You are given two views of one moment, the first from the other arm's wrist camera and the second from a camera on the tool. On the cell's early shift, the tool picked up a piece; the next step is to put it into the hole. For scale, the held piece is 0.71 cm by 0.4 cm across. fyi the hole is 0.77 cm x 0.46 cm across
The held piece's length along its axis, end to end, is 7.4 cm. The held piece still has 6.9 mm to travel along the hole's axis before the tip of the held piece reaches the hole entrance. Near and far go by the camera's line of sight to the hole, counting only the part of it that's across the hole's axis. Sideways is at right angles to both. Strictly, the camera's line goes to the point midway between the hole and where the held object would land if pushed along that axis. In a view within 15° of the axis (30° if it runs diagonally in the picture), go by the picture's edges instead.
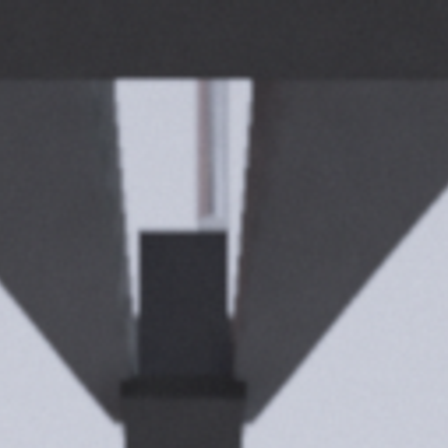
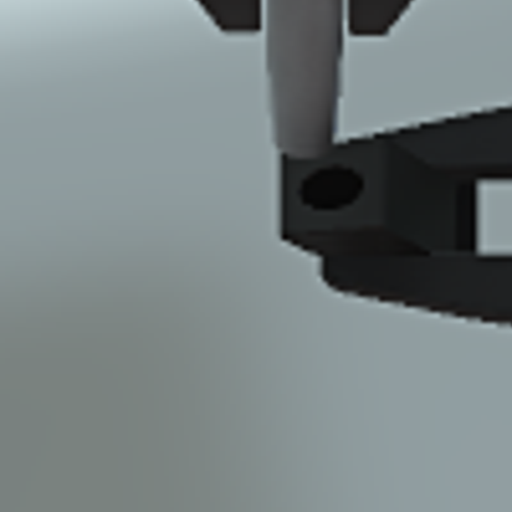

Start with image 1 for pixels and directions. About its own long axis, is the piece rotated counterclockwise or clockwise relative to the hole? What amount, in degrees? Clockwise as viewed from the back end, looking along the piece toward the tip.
Clockwise, 6 degrees
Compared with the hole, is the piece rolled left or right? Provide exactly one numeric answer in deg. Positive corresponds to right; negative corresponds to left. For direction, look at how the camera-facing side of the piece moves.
-6
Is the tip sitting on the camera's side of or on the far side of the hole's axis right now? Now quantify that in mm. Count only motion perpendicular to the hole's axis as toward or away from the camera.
Far side, 0.1 mm
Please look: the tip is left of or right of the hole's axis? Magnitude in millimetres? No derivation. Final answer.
Right, 3.6 mm
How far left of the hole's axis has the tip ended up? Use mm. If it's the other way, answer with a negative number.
-3.6
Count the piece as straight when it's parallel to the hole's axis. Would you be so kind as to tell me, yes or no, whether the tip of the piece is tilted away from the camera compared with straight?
Yes
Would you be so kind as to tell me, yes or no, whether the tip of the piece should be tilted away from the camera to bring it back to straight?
No
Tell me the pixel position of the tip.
(213, 227)
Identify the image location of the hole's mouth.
(183, 271)
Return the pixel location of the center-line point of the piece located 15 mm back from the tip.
(212, 96)
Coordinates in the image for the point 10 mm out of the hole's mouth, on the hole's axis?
(183, 207)
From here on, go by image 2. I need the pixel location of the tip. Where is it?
(303, 140)
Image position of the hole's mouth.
(331, 187)
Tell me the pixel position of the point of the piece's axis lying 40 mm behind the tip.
(304, 19)
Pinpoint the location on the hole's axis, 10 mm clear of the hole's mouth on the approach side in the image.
(291, 166)
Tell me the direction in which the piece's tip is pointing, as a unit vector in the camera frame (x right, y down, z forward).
[-0.03, -0.01, 1.00]
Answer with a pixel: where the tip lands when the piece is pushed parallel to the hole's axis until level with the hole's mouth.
(330, 156)
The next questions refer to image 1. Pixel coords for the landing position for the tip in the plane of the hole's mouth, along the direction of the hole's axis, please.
(214, 272)
